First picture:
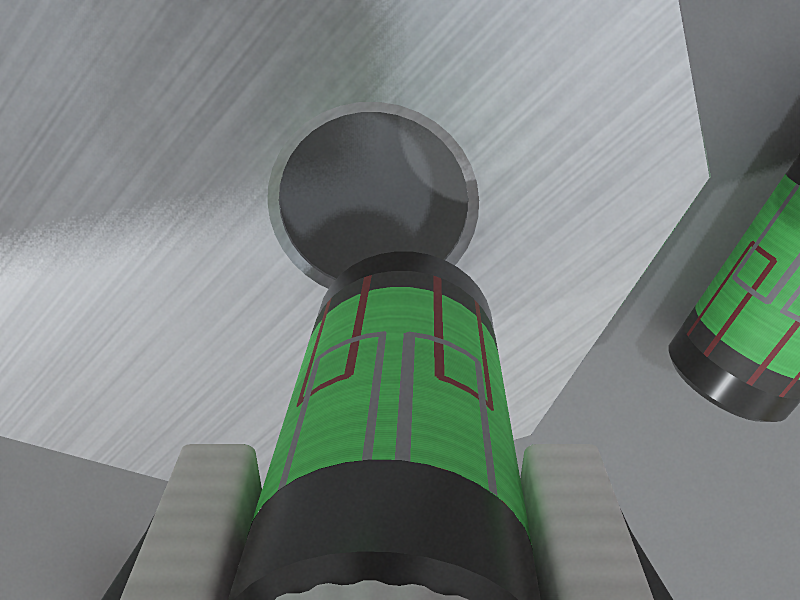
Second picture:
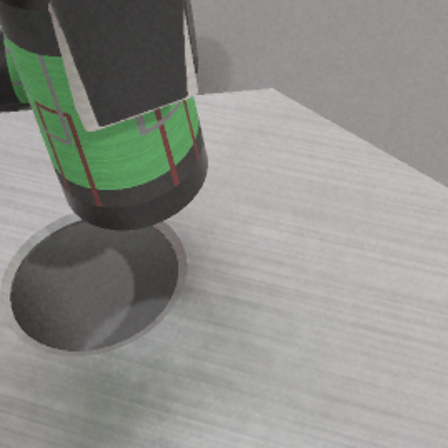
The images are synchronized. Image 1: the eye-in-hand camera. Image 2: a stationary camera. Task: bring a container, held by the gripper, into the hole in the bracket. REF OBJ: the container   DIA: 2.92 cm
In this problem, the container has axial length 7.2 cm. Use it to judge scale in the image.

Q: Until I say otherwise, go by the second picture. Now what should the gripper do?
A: Tilt the container's tail end 2 degrees to the right and 2 degrees further from the camera, pivoting on its leading end. Shift the container 14 mm to the left and 7 mm nearer to the camera. Then push it straight in.

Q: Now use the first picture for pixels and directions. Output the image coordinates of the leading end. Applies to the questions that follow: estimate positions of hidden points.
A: [405, 324]

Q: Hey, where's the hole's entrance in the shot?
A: [373, 209]

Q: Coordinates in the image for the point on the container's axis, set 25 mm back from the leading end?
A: [398, 421]

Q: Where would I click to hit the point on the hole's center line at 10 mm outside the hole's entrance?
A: [370, 233]

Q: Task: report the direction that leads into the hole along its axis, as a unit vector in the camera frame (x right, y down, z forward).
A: [0.01, -0.52, 0.85]

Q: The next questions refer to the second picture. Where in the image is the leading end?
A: [137, 178]

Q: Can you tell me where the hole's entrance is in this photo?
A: [93, 276]

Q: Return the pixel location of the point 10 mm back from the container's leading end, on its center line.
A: [127, 145]

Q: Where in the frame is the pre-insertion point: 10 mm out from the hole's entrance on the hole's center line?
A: [84, 244]

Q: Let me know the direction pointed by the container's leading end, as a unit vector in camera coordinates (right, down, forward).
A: [0.10, 0.74, 0.67]

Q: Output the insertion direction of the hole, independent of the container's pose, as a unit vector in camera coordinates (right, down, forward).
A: [0.07, 0.77, 0.63]

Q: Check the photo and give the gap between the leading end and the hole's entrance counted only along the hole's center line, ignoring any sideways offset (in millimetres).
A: 16

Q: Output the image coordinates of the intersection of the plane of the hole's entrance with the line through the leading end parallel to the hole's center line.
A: [150, 231]

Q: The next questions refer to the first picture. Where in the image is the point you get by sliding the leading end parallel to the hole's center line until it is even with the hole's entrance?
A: [405, 278]
